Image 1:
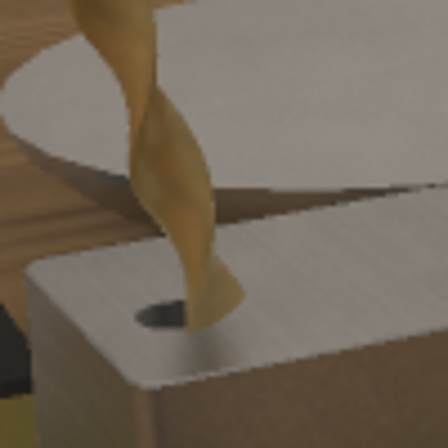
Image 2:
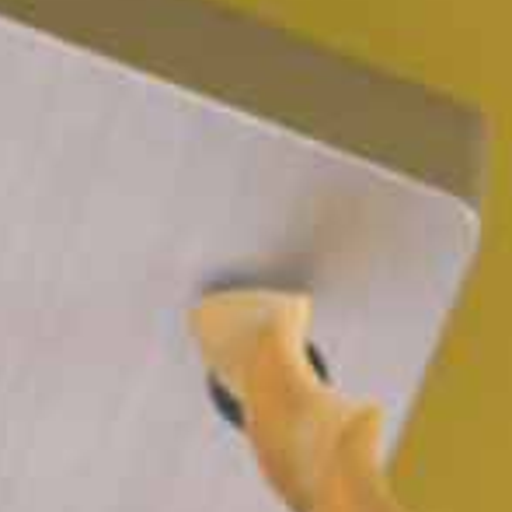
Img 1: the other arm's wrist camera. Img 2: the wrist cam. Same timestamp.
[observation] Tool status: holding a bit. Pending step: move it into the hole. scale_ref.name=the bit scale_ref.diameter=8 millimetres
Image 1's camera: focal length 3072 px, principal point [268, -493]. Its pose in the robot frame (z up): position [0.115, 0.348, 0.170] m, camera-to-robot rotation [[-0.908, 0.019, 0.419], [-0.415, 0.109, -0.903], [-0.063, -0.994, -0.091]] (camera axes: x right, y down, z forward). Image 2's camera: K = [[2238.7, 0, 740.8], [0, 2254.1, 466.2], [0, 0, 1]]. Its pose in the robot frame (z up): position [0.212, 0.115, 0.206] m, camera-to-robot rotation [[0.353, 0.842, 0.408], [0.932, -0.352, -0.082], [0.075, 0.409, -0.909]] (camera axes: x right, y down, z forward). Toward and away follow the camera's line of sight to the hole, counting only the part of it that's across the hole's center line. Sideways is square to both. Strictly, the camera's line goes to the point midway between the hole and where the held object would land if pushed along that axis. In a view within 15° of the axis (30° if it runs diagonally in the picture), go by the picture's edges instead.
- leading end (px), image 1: [215, 311]
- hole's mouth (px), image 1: [174, 315]
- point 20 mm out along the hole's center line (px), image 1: [161, 127]
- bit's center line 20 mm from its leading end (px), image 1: [159, 145]
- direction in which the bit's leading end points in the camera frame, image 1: [0.28, 0.91, 0.30]
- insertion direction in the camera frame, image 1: [0.06, 0.99, 0.09]
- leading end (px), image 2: [248, 313]
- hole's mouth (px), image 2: [267, 381]
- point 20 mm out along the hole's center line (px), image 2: [229, 504]
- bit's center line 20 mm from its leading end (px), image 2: [310, 421]
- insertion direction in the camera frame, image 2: [-0.07, -0.41, 0.91]
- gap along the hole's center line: 1.4 mm
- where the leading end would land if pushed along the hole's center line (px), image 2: [250, 307]
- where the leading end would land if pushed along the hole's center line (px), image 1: [216, 324]
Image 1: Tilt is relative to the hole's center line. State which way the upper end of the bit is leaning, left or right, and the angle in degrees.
Left, 13 degrees
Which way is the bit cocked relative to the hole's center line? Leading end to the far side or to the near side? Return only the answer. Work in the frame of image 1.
far side
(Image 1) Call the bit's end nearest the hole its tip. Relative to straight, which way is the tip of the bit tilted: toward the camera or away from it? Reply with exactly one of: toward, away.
away
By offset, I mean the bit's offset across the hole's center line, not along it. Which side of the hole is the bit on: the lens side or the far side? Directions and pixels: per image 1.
the lens side
